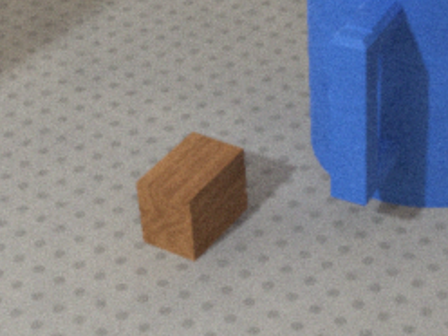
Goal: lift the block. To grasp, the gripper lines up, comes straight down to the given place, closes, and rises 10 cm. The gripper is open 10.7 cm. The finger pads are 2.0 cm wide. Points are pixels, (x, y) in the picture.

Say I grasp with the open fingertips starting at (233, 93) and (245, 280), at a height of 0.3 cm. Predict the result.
It slips out as the fingers close.
